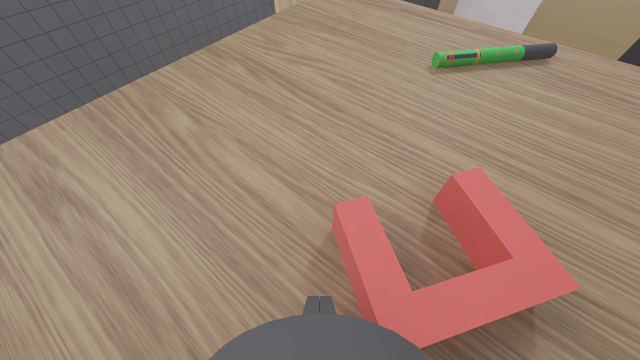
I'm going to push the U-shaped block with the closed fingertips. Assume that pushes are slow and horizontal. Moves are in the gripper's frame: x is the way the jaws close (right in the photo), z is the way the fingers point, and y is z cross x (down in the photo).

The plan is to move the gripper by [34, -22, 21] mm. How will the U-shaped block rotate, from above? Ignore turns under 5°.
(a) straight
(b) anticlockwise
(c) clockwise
c
